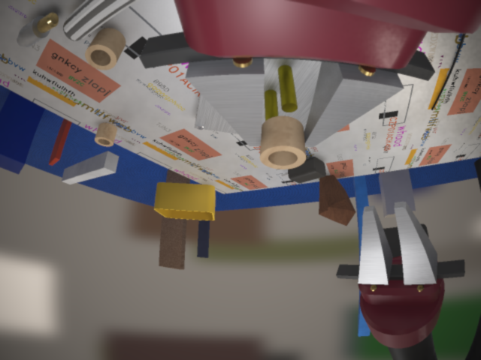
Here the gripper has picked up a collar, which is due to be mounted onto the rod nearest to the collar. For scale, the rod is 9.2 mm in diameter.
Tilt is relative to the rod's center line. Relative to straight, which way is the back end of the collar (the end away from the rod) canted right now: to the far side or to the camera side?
Camera side
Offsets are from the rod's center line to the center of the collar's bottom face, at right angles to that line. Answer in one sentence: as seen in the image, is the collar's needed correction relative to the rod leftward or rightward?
Its needed correction is rightward.
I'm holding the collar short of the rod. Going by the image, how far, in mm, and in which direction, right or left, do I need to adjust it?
5.1 mm, right
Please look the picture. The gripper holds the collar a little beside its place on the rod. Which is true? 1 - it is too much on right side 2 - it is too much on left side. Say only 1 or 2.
2
